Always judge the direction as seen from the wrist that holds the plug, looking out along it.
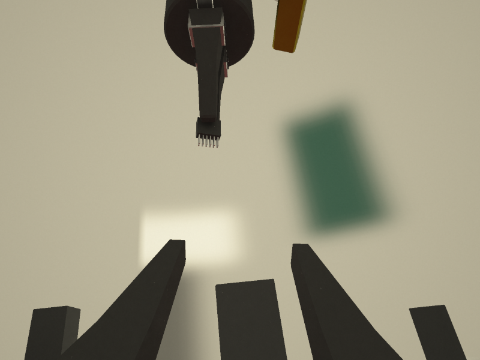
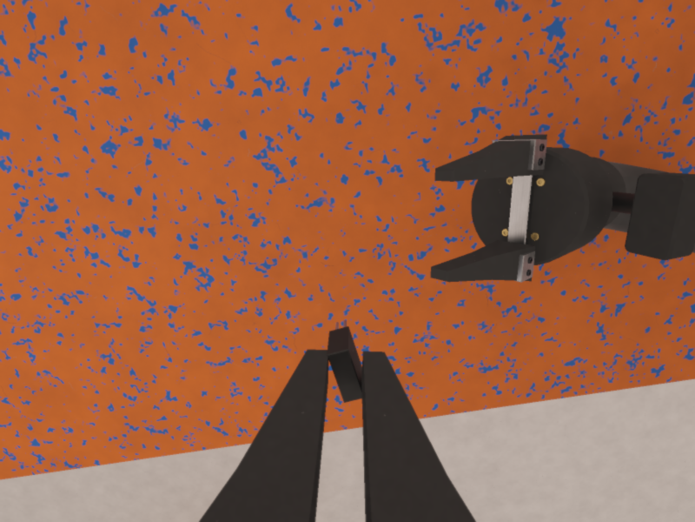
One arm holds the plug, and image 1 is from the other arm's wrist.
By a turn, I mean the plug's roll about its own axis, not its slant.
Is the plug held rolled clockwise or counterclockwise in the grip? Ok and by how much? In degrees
18° counterclockwise
